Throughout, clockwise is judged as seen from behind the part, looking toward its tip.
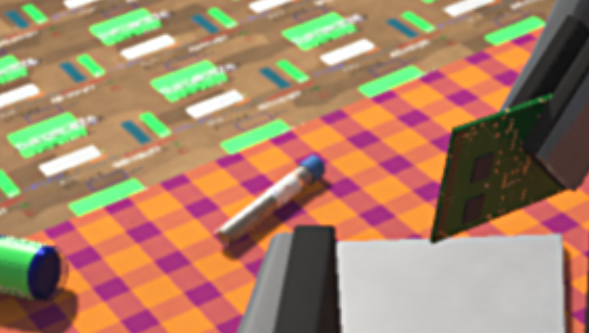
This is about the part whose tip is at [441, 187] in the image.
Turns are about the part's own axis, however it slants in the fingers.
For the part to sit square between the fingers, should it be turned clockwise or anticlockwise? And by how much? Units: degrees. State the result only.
clockwise, 10°

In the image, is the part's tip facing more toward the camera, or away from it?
toward
